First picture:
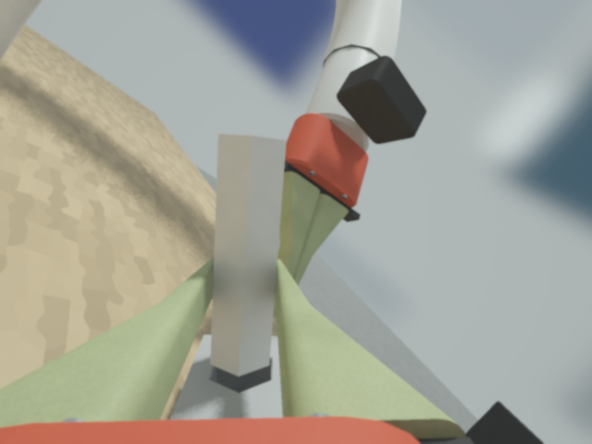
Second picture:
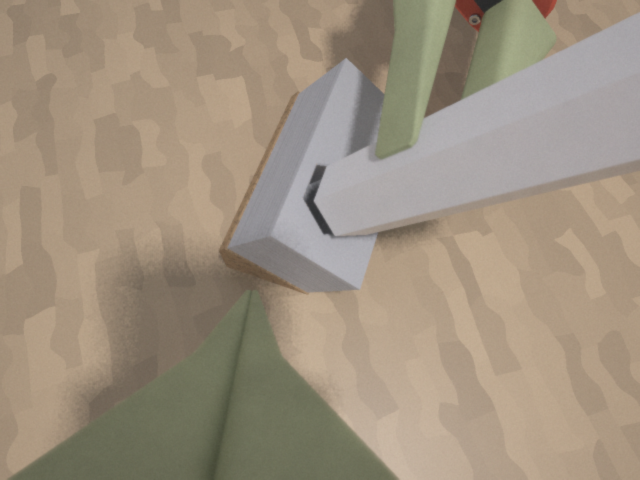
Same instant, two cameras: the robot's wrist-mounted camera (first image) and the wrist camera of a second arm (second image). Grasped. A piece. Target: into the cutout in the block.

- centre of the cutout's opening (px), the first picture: (242, 367)
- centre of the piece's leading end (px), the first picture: (241, 354)
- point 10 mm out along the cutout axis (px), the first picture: (243, 349)
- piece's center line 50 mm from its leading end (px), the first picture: (247, 255)
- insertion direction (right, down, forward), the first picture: [-0.06, 0.98, 0.19]
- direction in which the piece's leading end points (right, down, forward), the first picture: [-0.08, 0.98, 0.19]
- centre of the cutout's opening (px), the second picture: (337, 199)
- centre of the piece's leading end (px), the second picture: (346, 201)
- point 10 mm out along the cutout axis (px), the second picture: (353, 194)
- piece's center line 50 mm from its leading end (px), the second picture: (451, 164)
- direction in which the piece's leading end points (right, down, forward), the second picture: [-0.56, 0.14, 0.81]
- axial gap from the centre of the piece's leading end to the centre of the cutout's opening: 6 mm
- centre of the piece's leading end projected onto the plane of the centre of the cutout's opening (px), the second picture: (337, 204)
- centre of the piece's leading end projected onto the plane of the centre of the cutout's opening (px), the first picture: (241, 365)
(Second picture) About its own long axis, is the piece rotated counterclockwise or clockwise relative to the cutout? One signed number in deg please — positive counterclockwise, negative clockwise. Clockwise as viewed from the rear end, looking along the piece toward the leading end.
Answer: 1
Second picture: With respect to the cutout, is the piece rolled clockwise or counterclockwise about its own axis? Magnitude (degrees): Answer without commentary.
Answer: counterclockwise, 1°
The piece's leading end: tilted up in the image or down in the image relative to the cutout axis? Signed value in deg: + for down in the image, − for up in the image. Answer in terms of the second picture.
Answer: 1
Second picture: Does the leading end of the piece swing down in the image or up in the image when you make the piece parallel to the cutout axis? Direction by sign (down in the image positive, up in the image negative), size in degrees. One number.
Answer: -1
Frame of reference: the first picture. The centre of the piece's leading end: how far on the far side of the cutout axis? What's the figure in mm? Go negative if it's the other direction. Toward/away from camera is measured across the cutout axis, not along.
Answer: 2
